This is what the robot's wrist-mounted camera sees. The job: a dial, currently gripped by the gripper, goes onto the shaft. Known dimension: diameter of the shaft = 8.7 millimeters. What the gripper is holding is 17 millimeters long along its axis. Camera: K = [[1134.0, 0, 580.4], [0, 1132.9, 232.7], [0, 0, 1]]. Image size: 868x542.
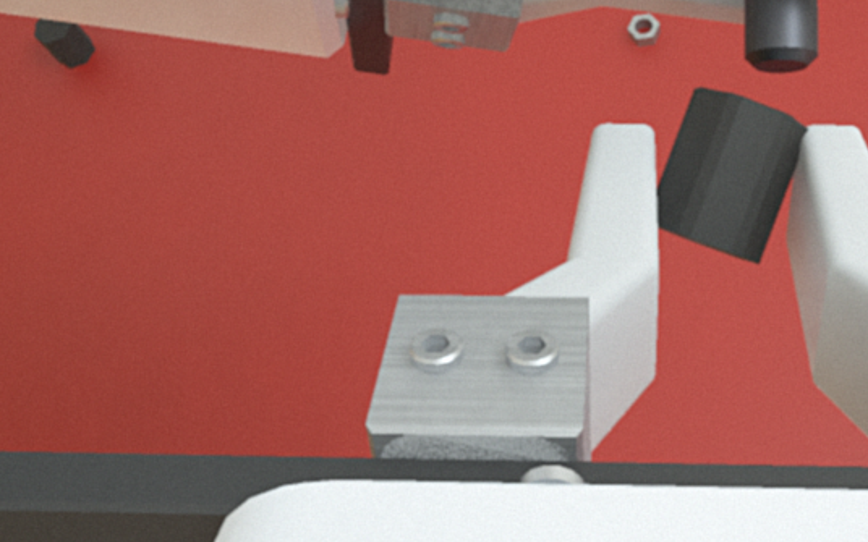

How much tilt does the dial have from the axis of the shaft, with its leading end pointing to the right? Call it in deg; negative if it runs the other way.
21
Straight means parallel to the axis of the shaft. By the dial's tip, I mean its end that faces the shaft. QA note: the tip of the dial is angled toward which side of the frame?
Right
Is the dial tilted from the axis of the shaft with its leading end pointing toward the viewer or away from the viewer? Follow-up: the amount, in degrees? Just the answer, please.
3 degrees toward
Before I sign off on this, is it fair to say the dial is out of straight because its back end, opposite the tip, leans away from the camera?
Yes
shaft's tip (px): [781, 66]
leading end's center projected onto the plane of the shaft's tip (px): [751, 64]
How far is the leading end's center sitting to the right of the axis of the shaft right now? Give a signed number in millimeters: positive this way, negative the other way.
-3.5
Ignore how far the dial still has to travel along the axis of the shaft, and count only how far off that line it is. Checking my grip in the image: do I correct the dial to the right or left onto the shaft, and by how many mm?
Right, 3.5 mm
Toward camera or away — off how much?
1.4 mm toward the camera.
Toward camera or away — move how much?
1.4 mm away from the camera.
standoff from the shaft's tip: 5.4 mm
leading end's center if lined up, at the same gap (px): [781, 111]
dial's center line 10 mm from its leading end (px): [721, 188]
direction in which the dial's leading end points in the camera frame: [0.35, -0.94, 0.00]
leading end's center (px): [751, 109]
